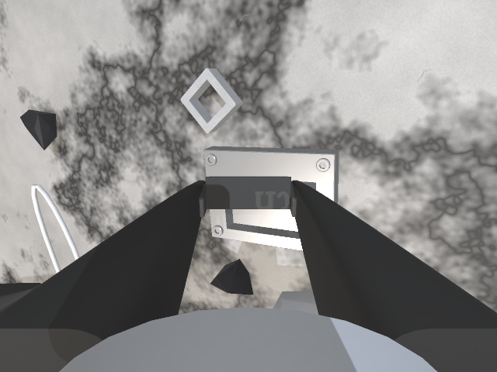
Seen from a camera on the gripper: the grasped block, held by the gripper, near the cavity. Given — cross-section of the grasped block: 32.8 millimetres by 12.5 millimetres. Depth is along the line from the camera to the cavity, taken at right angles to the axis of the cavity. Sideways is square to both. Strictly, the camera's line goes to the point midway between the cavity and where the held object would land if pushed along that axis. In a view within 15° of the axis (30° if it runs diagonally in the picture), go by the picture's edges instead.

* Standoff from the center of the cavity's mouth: 8.5 mm
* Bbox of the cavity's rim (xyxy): [223, 193, 299, 239]
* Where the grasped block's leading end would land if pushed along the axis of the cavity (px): [255, 184]
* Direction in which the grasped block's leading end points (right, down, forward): [0.00, -0.03, 1.00]
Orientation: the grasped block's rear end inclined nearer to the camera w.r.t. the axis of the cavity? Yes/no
Yes
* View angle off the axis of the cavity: 32°
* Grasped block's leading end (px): [248, 189]
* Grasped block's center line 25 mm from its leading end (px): [248, 192]
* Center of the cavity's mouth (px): [260, 215]
